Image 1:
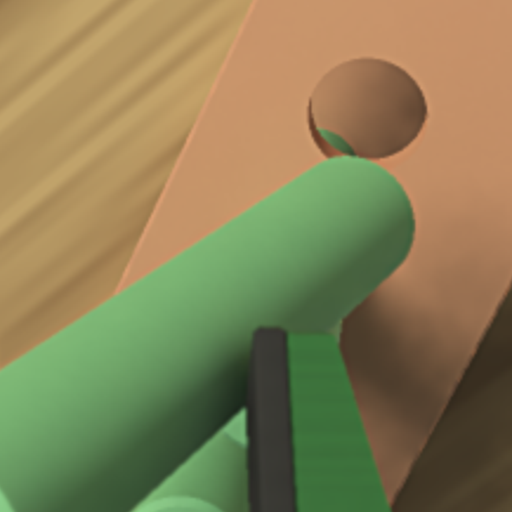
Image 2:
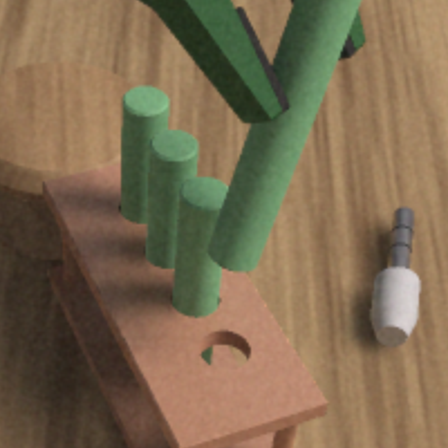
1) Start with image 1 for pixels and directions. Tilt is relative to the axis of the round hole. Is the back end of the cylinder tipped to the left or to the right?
left

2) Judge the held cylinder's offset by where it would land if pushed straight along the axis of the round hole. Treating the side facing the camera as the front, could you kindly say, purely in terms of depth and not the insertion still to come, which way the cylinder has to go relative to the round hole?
Toward the front

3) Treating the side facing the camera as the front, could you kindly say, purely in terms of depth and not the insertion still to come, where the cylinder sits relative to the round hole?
Behind it
